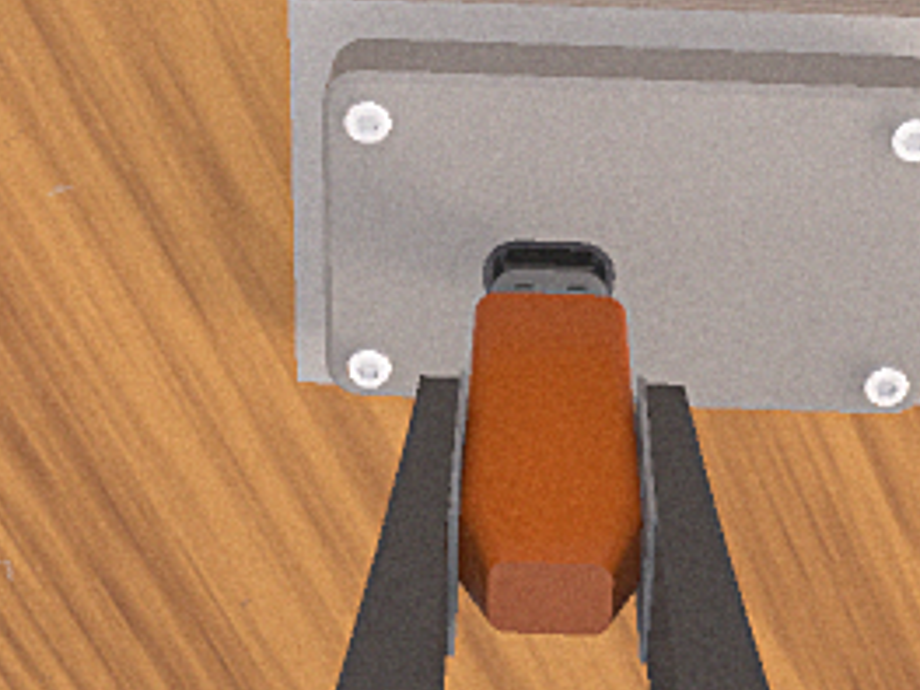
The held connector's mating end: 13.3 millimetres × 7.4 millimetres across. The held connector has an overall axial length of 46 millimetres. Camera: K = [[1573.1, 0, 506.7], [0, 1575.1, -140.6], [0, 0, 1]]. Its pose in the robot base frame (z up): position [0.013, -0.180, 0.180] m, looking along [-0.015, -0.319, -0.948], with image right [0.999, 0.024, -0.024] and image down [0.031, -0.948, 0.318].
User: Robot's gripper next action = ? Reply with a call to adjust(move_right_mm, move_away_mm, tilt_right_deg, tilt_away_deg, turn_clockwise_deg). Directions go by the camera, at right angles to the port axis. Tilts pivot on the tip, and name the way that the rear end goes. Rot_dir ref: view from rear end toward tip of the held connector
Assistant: adjust(0.0, 0.0, 0, 0, 0)
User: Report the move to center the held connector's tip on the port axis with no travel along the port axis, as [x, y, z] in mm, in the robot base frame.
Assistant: [0.0, 0.0, 0.0]
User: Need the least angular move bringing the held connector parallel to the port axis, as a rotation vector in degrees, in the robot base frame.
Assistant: [0, 0, 0]
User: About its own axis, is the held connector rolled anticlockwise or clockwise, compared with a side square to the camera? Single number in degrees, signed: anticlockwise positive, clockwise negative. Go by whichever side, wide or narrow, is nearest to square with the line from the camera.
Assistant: -2
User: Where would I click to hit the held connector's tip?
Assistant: [549, 296]
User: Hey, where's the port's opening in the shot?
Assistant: [548, 277]
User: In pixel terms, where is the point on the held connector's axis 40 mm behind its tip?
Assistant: [549, 551]
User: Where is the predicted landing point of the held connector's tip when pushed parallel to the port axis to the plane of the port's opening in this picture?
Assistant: [549, 276]
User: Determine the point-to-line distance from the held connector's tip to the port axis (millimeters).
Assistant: 0 mm
